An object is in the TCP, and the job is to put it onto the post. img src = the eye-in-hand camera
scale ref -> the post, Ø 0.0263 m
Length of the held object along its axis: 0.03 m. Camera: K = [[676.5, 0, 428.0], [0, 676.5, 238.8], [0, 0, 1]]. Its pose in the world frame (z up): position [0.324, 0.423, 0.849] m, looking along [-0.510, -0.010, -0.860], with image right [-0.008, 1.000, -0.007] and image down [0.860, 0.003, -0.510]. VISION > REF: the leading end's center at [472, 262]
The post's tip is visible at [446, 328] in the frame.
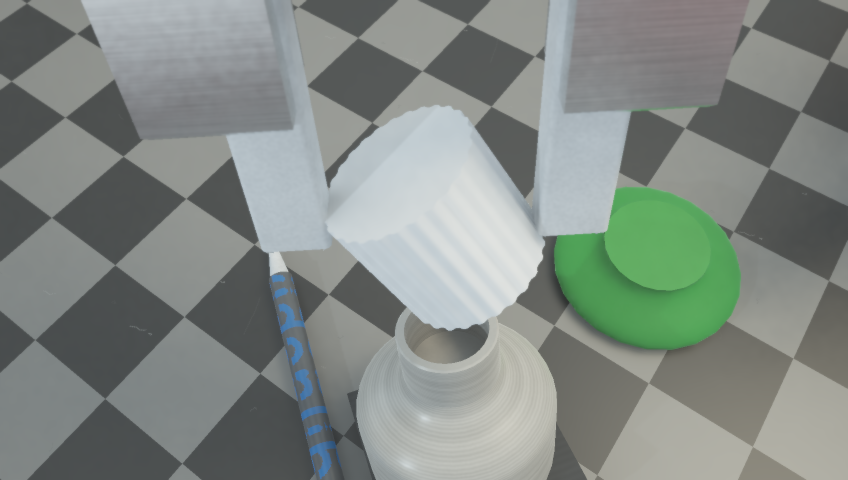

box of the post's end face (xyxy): [396, 290, 496, 370]
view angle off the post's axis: 38°
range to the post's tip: 17.2 cm
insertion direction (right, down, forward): [0.10, 0.71, 0.69]
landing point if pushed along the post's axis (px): [479, 352]

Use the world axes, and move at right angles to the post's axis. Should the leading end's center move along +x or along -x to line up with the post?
-x

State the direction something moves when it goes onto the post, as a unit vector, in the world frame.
[0.26, 0.09, -0.96]

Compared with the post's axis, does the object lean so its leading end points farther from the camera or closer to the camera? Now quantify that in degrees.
farther, 1°

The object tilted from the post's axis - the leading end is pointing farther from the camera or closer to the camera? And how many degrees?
farther, 1°

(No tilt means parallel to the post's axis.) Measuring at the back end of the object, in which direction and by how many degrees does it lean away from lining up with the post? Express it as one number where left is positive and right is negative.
+26°

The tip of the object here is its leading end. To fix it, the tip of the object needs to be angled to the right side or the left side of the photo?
It needs to be angled to the left side.

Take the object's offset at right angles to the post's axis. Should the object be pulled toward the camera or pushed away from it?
pushed

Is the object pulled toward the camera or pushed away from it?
pulled

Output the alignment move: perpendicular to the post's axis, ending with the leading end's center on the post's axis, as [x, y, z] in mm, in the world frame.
[-7.4, -8.0, -2.8]

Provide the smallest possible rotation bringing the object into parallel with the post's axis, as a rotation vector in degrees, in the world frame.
[-25, -2, -7]
